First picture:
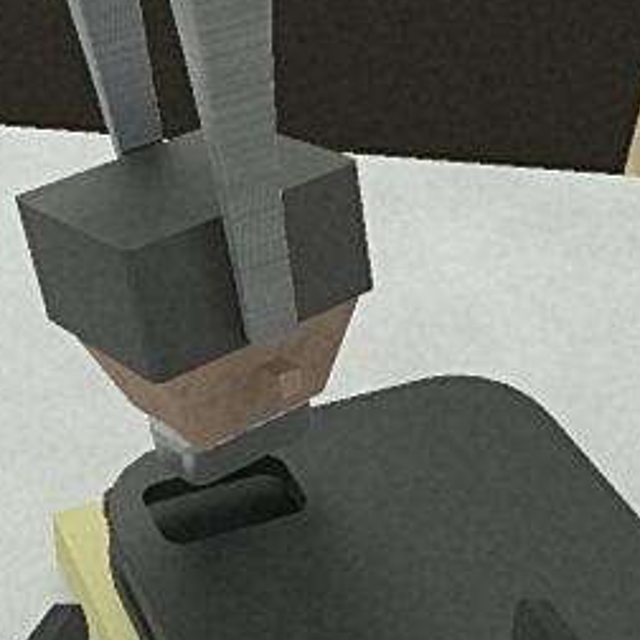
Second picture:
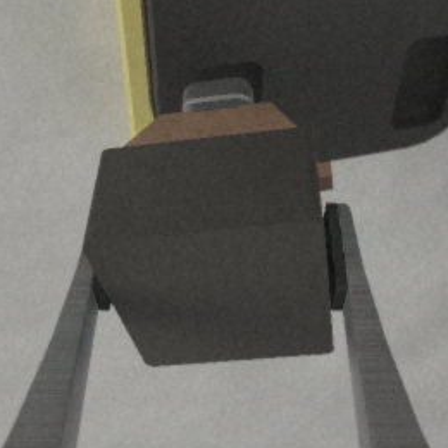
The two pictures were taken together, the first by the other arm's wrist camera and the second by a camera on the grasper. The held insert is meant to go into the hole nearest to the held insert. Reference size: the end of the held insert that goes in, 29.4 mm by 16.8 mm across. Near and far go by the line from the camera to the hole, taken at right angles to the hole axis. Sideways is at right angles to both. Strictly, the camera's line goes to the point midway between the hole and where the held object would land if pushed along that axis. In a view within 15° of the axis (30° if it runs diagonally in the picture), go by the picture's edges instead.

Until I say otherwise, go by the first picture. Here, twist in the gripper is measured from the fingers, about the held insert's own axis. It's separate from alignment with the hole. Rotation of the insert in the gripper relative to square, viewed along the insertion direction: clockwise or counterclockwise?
Counterclockwise
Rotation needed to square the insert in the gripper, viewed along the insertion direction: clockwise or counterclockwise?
Clockwise
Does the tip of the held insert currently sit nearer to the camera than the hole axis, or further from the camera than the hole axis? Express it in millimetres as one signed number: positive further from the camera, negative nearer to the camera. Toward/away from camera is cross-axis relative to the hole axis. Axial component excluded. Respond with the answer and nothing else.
5.2
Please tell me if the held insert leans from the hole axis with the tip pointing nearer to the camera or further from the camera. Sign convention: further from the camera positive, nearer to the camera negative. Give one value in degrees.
-12
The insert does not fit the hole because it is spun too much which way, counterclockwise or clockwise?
counterclockwise
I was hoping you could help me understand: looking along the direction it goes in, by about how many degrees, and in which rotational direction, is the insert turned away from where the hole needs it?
11° counterclockwise
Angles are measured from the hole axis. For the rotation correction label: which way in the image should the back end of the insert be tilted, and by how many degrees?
Right, 12°
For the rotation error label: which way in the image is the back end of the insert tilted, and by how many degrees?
Left, 12°
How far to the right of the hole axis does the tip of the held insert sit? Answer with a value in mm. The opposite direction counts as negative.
1.9
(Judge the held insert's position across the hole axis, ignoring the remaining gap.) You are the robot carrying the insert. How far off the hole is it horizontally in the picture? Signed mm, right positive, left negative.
+1.9 mm
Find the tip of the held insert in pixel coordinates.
(236, 445)
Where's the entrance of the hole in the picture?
(224, 498)
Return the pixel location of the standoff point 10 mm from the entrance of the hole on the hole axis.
(226, 461)
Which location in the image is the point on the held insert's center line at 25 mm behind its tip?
(213, 330)
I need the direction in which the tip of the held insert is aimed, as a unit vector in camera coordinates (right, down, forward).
[0.15, 0.84, 0.53]
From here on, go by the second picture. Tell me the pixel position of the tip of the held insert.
(225, 123)
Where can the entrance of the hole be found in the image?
(230, 113)
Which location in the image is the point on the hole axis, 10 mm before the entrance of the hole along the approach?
(240, 134)
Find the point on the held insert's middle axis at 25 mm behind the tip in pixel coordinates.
(223, 195)
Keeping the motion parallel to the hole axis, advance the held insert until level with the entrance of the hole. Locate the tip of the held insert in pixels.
(215, 103)
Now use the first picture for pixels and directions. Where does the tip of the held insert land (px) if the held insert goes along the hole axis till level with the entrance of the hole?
(235, 480)
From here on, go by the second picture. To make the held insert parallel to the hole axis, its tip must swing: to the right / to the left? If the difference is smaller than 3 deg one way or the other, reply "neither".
left
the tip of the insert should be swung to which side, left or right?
left
